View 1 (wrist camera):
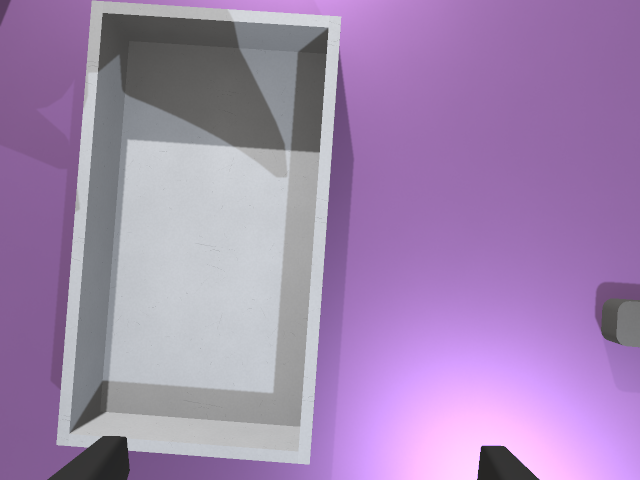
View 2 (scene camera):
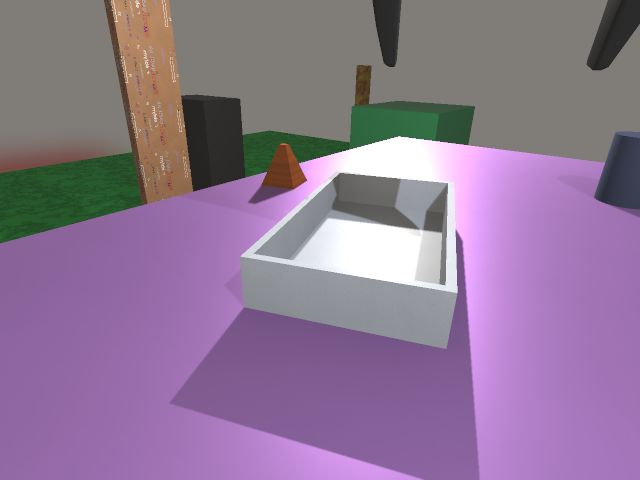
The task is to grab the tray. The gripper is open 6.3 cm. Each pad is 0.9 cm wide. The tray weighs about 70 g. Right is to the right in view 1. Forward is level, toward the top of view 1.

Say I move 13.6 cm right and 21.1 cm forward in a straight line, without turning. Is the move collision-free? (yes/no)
yes
